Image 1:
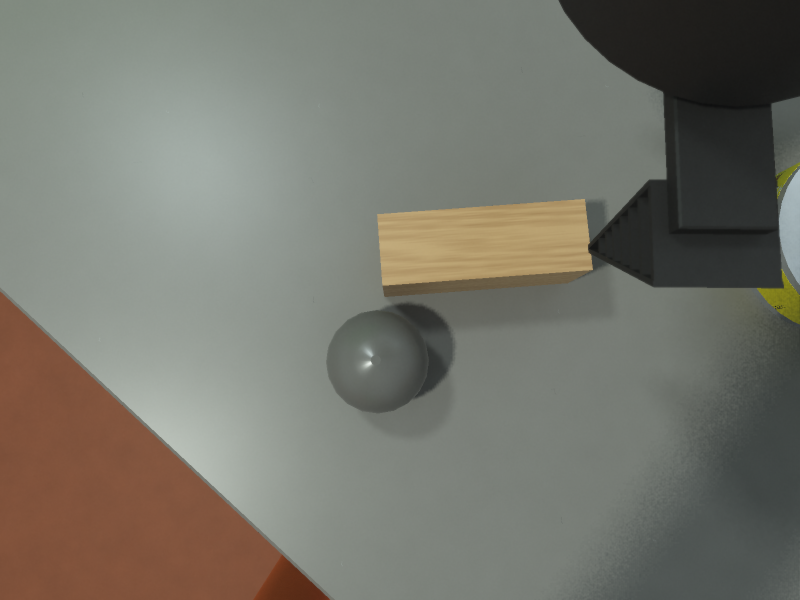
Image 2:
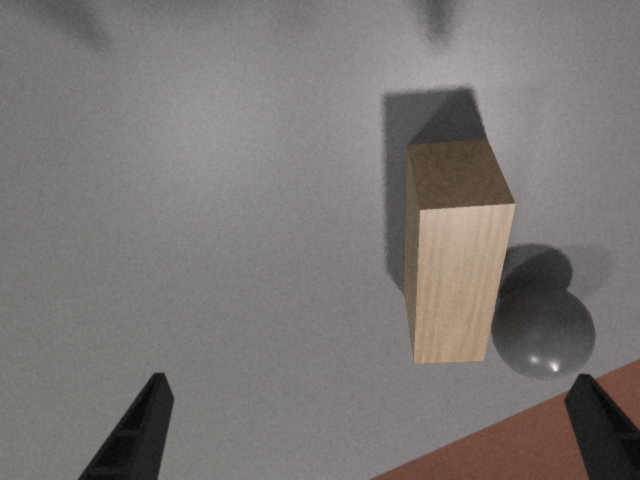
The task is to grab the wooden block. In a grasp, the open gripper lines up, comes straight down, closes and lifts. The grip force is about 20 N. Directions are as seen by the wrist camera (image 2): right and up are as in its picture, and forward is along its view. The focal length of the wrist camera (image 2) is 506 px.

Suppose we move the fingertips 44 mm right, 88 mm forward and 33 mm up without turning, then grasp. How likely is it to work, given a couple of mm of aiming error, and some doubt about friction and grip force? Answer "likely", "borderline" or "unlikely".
likely

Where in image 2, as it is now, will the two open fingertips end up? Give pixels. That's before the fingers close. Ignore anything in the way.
[328, 252] and [570, 252]
